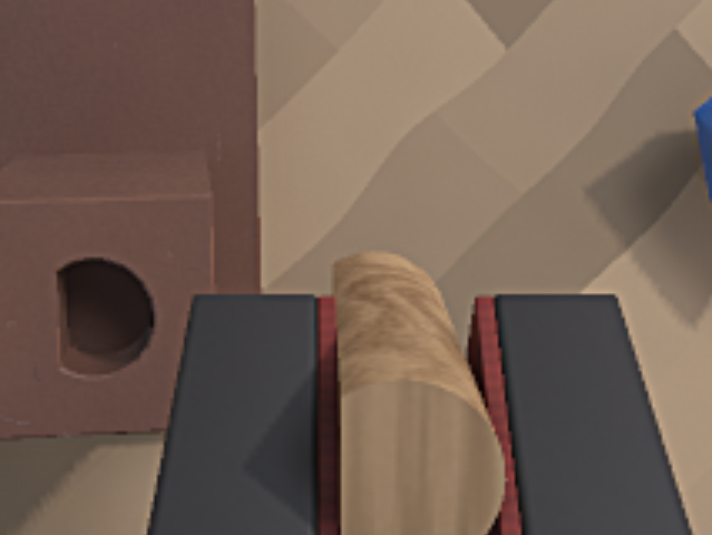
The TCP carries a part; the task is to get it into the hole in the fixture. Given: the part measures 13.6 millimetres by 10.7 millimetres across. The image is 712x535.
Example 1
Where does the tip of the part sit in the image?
(373, 322)
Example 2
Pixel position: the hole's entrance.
(93, 319)
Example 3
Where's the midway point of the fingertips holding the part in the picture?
(400, 350)
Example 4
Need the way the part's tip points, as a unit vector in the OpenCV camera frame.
[0.00, -0.19, 0.98]
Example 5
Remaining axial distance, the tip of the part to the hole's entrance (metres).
Hard to tell when looking along the axis: roughly 0.0290 to 0.0450 m. A side view would settle it.
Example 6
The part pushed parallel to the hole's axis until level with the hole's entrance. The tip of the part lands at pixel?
(334, 261)
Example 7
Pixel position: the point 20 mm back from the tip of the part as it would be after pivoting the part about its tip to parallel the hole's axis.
(410, 382)
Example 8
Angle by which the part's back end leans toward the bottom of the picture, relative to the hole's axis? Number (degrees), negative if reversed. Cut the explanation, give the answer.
+2.3
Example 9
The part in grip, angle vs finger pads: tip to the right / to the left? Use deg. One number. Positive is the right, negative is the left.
0.0
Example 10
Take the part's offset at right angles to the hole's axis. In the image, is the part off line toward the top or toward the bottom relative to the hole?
Toward the top
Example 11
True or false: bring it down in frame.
True
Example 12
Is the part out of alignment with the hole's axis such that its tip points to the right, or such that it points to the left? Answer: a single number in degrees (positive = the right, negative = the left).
+5.7
